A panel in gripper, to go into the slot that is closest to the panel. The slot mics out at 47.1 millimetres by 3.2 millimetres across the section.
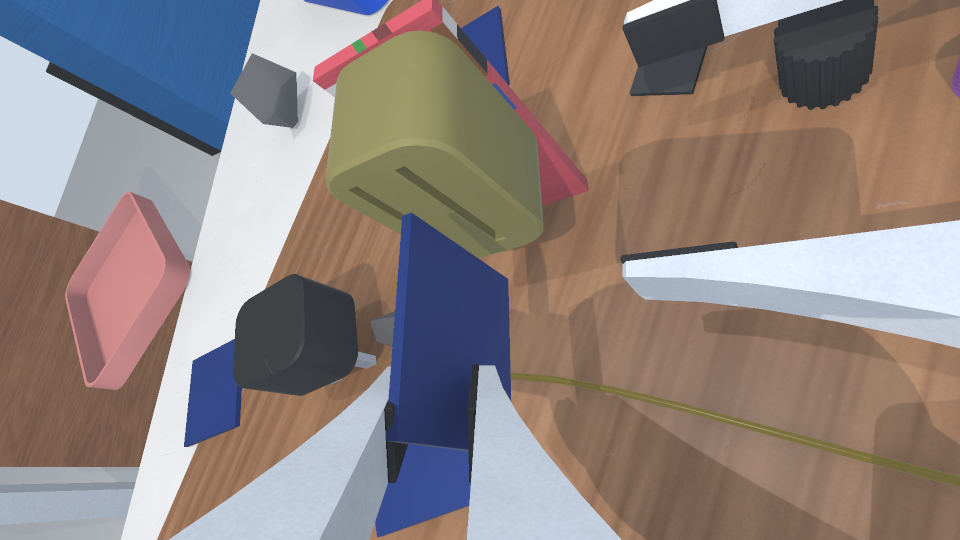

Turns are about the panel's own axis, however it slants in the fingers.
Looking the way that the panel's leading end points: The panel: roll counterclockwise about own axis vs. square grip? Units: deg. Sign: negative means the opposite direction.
+30.6

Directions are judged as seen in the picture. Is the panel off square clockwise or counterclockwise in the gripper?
counterclockwise

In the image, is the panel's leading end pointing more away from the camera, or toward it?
away

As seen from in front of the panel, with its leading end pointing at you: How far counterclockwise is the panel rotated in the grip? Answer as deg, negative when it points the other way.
-30.6

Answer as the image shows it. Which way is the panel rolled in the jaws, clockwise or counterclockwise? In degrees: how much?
counterclockwise, 30.6 degrees
